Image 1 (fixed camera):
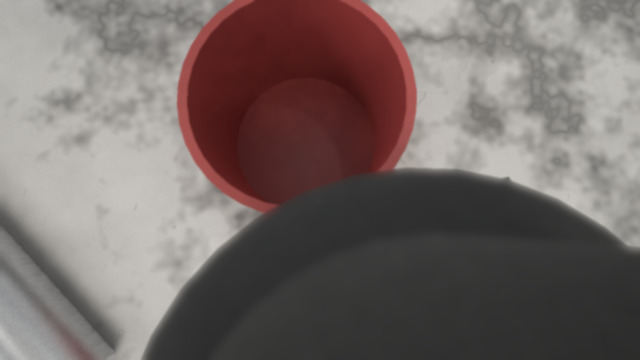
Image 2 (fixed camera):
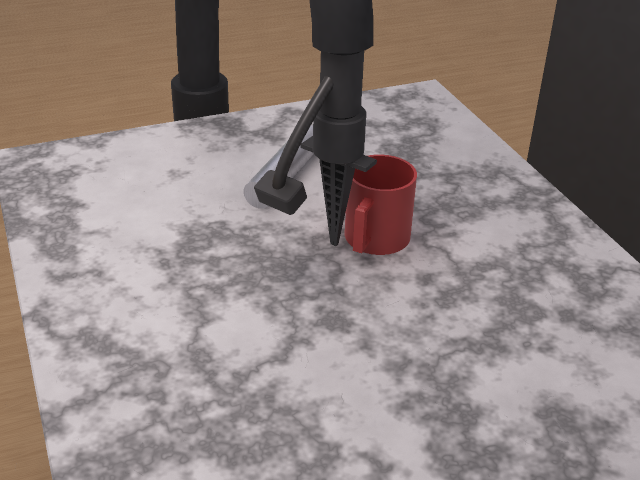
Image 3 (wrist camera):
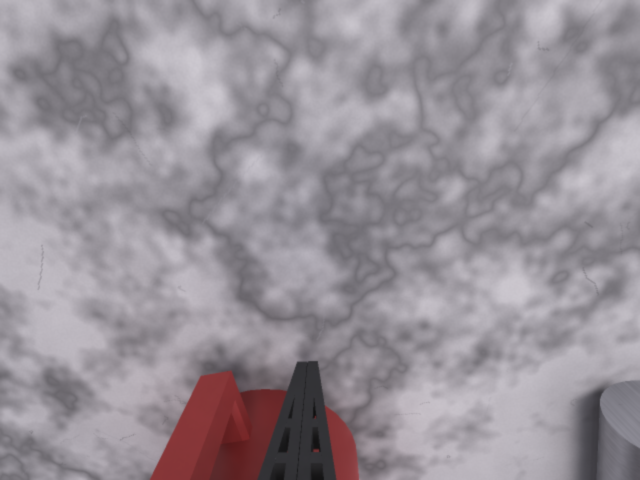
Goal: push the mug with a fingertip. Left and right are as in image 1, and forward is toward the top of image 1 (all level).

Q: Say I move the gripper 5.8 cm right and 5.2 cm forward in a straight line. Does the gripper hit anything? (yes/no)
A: yes
